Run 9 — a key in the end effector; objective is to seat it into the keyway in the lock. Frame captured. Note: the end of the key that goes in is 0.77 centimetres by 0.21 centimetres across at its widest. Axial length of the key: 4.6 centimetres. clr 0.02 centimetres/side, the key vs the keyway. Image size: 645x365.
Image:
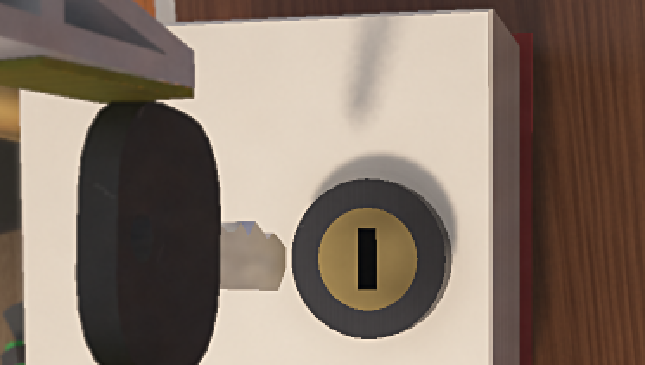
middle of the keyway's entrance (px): [367, 259]
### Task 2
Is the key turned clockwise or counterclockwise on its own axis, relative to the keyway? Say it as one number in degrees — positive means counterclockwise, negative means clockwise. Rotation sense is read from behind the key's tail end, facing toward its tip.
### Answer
-1
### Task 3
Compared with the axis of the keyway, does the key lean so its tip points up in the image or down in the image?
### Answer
down
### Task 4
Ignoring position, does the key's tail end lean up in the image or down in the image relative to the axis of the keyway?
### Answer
up
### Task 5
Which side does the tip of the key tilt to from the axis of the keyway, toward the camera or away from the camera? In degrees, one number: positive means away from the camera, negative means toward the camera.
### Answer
5
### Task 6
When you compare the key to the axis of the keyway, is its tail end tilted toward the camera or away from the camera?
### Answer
toward
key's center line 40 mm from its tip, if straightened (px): [93, 264]
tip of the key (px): [277, 258]
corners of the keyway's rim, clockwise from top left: [357, 228], [376, 228], [376, 289], [358, 289]
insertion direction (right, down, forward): [0.19, -0.05, 0.98]
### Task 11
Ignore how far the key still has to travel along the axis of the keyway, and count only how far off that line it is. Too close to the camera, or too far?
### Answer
Too far.
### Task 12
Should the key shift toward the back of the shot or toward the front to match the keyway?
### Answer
Toward the front
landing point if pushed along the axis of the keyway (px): [322, 256]
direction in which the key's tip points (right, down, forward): [0.10, 0.00, 1.00]
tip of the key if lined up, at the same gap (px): [328, 261]
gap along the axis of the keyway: 16.3 mm
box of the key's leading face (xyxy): [268, 248, 286, 268]
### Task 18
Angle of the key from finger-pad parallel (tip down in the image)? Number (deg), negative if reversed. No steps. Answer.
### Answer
3
